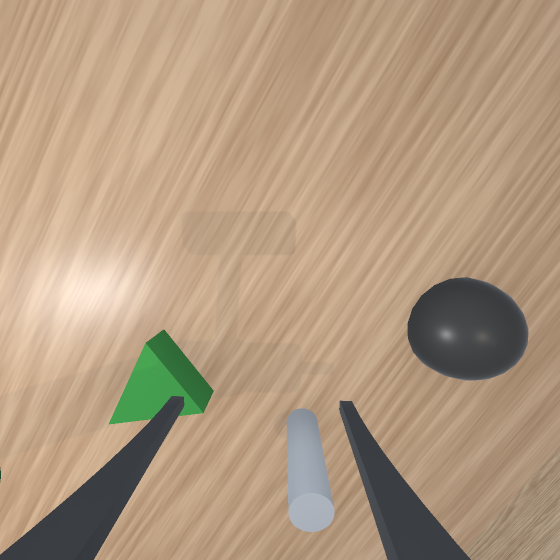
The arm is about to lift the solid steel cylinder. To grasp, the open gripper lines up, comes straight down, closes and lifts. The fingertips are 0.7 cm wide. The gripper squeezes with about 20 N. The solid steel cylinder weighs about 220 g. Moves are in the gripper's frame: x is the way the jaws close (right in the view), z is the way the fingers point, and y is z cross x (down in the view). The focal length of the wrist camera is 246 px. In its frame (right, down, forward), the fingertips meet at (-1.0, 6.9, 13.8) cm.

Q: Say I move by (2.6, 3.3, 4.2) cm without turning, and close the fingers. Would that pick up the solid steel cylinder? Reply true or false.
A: false

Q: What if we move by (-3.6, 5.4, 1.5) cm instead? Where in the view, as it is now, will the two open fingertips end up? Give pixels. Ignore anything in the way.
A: (141, 460) and (274, 464)

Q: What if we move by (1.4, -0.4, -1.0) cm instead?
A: (202, 406) and (371, 411)
